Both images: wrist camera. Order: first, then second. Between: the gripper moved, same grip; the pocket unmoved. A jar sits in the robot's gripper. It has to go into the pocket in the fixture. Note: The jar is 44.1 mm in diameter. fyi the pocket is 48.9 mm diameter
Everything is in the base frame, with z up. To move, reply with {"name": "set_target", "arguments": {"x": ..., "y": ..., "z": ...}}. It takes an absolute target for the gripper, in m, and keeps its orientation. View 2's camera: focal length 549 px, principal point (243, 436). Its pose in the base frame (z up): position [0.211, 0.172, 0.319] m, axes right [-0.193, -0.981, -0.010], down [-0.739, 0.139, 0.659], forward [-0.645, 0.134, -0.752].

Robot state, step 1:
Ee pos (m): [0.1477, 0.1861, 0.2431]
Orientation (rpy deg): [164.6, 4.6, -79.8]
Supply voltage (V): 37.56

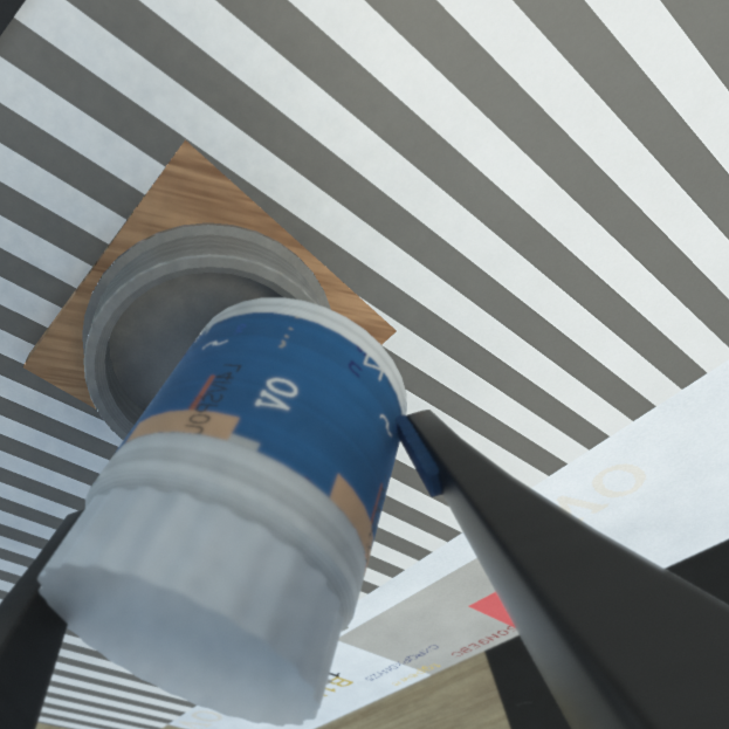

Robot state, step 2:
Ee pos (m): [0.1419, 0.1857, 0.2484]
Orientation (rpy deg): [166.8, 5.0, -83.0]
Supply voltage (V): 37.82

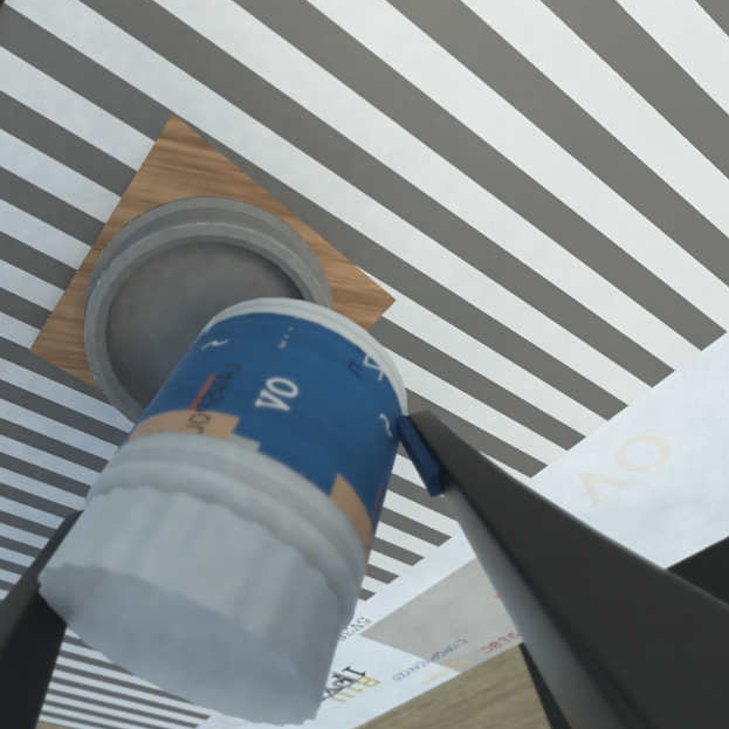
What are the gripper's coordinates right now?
[0.1419, 0.1857, 0.2484]
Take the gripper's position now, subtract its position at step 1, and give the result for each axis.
[-0.0058, -0.0004, 0.0053]
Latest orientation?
[166.8, 5.0, -83.0]
